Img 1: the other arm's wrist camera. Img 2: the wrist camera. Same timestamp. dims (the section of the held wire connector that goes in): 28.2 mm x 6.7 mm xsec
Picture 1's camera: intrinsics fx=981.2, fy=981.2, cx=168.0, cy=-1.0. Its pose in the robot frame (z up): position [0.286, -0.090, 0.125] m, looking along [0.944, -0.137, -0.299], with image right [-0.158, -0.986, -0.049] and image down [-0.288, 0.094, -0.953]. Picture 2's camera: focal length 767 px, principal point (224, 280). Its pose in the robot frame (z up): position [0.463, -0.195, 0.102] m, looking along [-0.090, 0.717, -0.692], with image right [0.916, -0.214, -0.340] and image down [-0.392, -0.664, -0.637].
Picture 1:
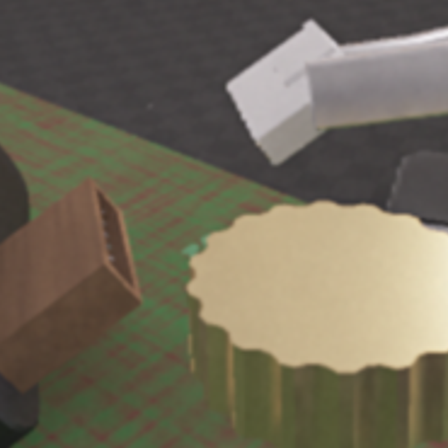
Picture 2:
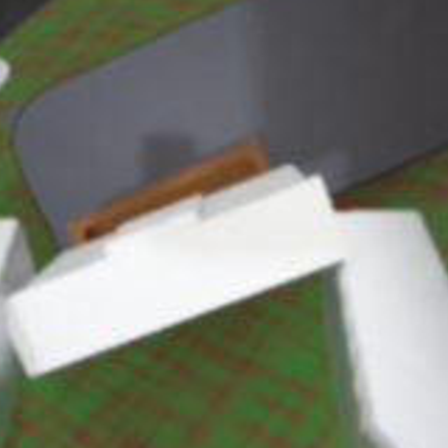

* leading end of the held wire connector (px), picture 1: (248, 123)
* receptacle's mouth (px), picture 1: (114, 235)
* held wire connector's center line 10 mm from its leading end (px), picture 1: (291, 92)
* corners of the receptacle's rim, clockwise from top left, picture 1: (95, 186), (117, 210), (135, 291), (109, 264)
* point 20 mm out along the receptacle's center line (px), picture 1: (198, 171)
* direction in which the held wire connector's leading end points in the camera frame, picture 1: [-0.81, 0.59, 0.05]
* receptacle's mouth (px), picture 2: (175, 215)
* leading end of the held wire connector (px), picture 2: (185, 236)
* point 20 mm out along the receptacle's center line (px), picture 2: (163, 232)
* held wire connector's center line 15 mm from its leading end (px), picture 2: (175, 263)
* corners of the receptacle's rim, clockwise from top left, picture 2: (81, 230), (251, 155), (270, 199), (101, 272)
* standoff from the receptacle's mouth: 32.8 mm
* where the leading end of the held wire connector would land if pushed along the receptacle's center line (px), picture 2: (198, 206)
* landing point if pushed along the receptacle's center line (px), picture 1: (112, 226)

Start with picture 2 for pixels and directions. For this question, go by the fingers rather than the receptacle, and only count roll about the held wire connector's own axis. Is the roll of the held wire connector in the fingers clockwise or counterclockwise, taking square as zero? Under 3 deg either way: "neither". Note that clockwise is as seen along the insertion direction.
counterclockwise

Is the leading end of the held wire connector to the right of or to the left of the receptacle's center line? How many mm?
right, 3.6 mm

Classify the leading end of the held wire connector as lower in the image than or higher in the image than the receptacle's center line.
higher

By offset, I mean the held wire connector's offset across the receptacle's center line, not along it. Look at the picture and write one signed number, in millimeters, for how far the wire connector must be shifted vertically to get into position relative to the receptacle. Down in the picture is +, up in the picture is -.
+1.3 mm

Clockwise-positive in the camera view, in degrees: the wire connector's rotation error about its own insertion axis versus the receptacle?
2°
